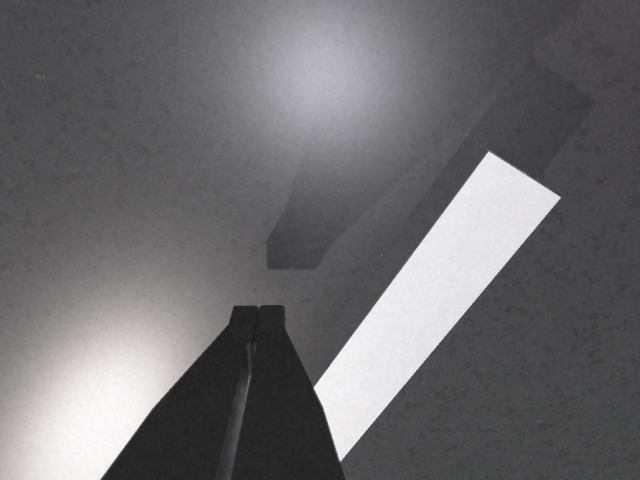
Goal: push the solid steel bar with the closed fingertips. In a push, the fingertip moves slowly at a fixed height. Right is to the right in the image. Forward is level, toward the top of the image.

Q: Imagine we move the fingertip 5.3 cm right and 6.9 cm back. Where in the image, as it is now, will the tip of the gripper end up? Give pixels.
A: (398, 458)

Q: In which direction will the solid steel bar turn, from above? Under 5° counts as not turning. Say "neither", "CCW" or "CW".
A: CCW

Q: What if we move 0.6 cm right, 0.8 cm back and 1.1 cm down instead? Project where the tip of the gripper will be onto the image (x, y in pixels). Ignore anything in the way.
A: (278, 320)

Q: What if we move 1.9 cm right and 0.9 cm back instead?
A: (315, 340)
